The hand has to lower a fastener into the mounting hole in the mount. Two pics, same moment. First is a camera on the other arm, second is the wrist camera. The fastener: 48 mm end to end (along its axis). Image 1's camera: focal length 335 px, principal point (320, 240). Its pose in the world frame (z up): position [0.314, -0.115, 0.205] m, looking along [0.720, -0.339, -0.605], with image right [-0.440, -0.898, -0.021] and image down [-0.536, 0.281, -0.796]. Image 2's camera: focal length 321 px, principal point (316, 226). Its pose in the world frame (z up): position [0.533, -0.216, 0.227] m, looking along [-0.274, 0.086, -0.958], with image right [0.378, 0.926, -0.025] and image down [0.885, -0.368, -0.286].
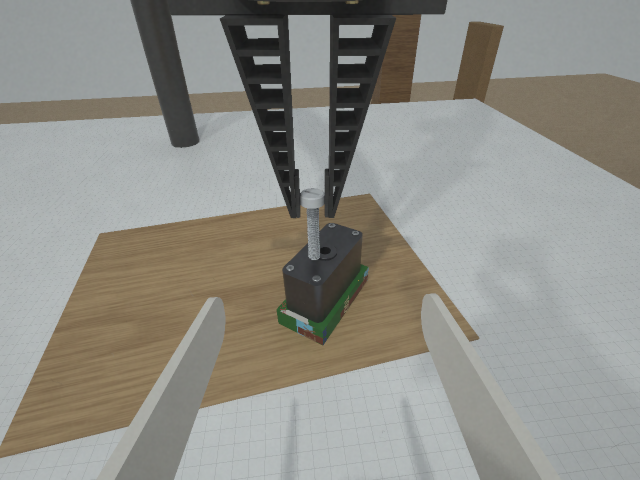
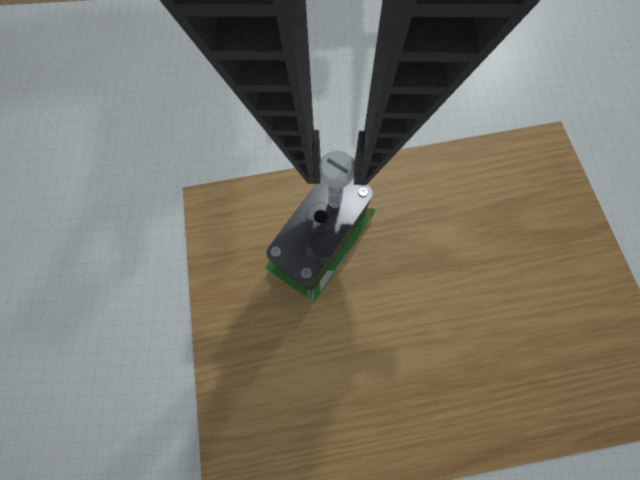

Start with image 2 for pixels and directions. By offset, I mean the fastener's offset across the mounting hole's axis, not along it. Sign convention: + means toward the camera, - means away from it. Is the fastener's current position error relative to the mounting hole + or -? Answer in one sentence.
The error is -.

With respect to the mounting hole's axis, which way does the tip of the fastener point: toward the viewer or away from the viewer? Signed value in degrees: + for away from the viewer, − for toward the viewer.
3.2

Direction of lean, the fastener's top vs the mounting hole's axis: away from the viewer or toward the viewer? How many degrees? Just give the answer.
toward, 3.2°
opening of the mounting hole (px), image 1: (325, 250)
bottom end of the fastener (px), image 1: (314, 256)
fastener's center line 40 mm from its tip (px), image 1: (312, 205)
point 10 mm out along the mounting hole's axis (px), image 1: (324, 239)
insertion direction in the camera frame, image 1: [0.02, 0.80, 0.61]
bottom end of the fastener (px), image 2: (334, 201)
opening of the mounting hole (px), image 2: (320, 216)
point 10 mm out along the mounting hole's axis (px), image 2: (320, 210)
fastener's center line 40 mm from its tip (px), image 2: (337, 173)
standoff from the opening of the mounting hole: 2 mm
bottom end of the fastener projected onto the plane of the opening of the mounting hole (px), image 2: (334, 202)
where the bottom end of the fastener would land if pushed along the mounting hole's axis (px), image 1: (314, 258)
